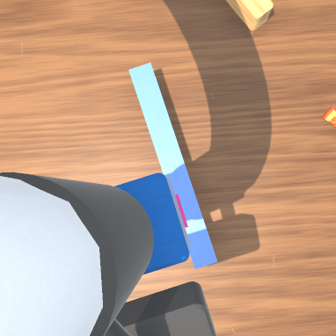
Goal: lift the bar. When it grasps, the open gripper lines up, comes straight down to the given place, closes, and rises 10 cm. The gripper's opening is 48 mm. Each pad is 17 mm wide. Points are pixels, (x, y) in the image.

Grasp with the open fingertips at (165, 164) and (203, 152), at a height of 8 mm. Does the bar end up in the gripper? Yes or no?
No
